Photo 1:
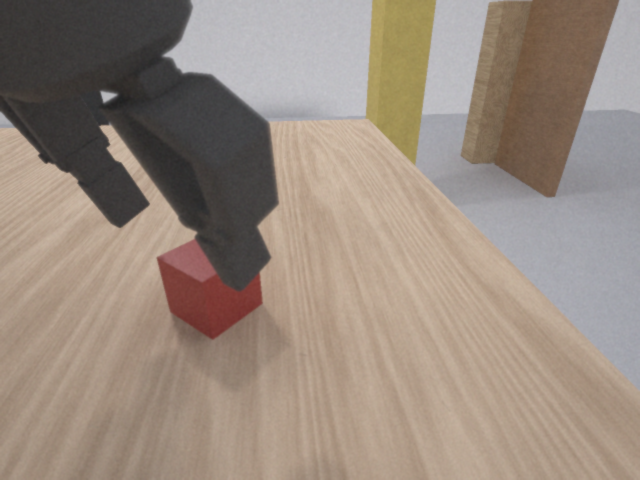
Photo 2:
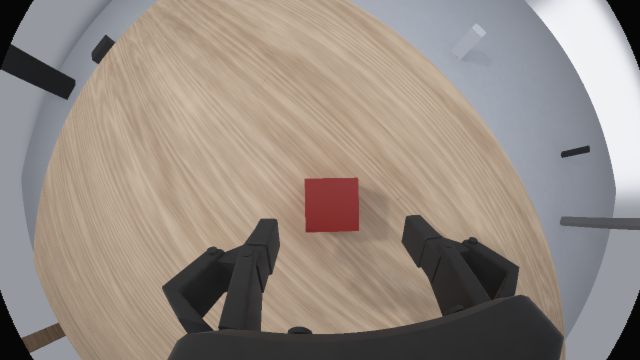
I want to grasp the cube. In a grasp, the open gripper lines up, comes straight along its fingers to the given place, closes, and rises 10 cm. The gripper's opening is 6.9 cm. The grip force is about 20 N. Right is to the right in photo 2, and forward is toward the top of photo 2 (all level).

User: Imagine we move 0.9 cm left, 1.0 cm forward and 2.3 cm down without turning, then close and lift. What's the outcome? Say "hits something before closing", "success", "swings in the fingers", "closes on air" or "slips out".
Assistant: success
